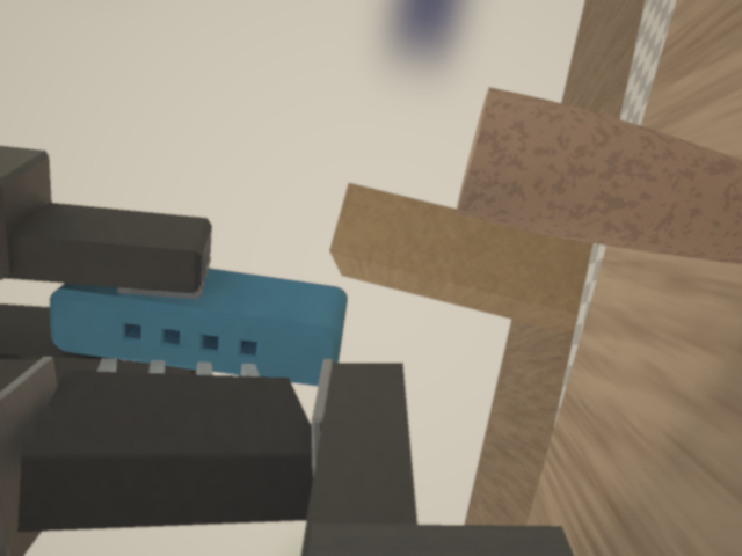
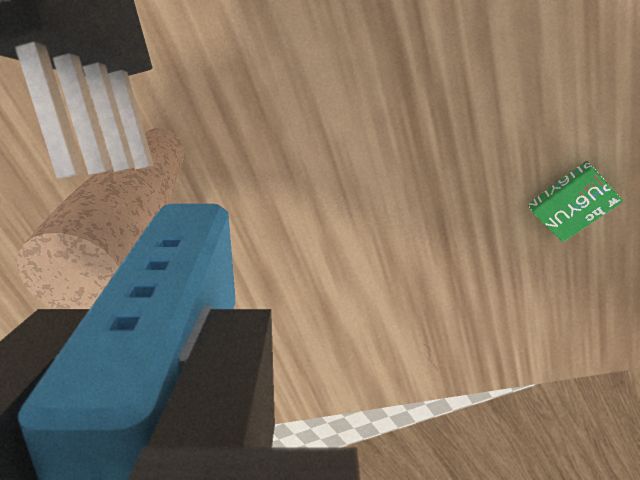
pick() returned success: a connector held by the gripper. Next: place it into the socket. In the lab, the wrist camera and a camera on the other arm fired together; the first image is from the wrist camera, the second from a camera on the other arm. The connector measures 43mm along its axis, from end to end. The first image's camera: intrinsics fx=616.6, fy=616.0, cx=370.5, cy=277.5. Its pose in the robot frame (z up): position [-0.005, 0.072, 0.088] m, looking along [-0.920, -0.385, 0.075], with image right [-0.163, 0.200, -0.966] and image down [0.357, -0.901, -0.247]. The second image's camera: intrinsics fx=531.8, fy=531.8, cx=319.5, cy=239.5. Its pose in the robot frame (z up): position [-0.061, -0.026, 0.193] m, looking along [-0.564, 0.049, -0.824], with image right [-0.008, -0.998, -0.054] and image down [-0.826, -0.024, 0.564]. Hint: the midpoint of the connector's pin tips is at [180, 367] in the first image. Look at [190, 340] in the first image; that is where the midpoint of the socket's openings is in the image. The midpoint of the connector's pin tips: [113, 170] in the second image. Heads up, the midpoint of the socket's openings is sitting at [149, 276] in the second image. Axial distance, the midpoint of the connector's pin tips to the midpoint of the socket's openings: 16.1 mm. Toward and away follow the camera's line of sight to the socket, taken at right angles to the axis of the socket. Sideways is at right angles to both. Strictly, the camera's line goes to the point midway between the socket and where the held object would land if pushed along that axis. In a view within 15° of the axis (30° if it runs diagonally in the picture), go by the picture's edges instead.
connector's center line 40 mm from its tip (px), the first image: [180, 477]
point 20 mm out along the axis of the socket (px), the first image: [157, 395]
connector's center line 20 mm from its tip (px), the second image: [71, 31]
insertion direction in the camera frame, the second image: [0.00, 0.90, 0.44]
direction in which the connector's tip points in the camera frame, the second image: [0.23, 0.96, 0.16]
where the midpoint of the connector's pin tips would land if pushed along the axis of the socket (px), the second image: [130, 267]
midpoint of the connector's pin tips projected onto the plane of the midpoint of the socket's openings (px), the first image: [205, 326]
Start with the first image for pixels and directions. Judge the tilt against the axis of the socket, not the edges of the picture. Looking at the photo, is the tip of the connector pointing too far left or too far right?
It's pointing too far left.
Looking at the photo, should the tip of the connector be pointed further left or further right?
It should be pointed further right.
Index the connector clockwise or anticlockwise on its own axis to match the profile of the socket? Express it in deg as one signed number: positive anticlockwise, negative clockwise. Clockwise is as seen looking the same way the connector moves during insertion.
1
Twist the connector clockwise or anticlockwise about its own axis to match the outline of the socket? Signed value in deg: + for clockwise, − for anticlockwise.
-1
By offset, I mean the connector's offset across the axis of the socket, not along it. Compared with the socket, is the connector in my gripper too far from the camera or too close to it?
It's too close to the camera.
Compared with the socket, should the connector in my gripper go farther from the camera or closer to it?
It should go farther from the camera.
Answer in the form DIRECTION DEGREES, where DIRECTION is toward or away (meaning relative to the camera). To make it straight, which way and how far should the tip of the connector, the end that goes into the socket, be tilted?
toward 19
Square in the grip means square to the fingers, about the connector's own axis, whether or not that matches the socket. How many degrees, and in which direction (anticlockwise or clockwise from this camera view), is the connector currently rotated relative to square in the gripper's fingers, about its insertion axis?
8°, clockwise
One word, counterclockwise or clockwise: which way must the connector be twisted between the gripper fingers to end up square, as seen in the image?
counterclockwise
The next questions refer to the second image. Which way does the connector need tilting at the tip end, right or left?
Left
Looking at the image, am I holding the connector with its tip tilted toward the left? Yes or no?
No
